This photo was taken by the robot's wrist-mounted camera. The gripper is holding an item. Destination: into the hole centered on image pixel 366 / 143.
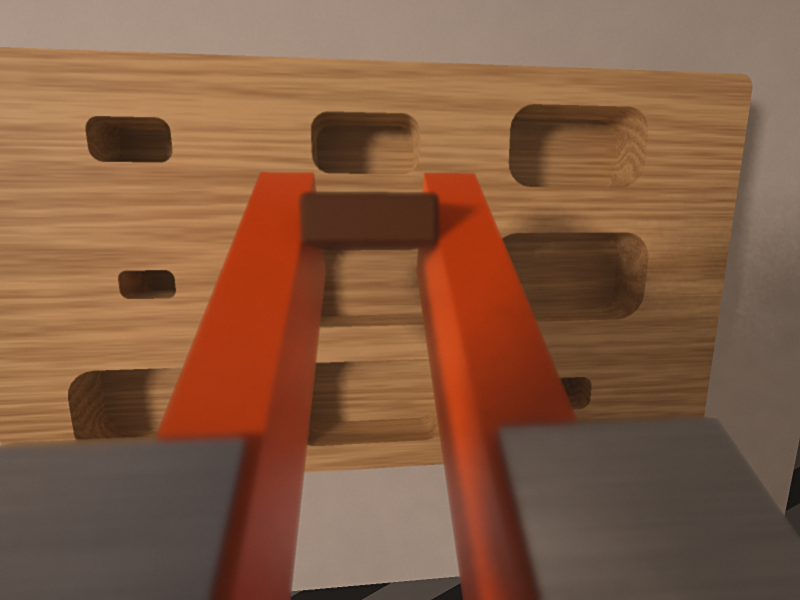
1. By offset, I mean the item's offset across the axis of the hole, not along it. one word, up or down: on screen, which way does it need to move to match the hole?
up
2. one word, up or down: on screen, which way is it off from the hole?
down
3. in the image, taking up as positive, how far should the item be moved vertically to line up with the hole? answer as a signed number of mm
+18.8 mm
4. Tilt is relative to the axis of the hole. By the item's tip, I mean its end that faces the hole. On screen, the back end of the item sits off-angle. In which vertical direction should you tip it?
Down
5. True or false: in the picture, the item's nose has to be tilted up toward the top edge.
True
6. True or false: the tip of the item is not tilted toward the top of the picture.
True
